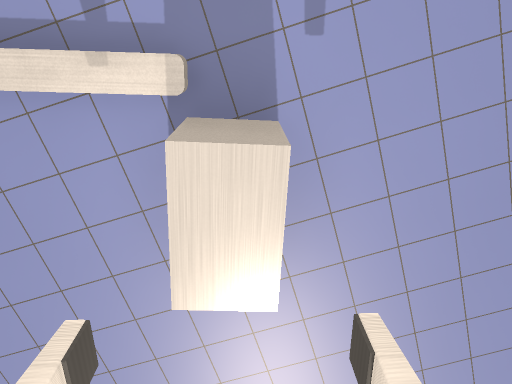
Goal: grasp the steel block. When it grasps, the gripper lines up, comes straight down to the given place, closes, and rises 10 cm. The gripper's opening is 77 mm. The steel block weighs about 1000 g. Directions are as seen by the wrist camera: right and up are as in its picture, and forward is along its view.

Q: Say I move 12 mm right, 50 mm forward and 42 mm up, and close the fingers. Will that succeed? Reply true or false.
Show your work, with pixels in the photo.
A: Open fingertips: (173, 199) and (349, 197)
Their height above the table: 18 mm
Way in: clear.
The fingers overlap it by 31 mm from their tips.
Width at the pads: 40 mm
Once gripped, the pads press on it head-on.
Weight: about 1000 g
Center of mass: (229, 207), 2 mm horizontally from the middle of where it's gripped
The pads can hold that.
Answer: true
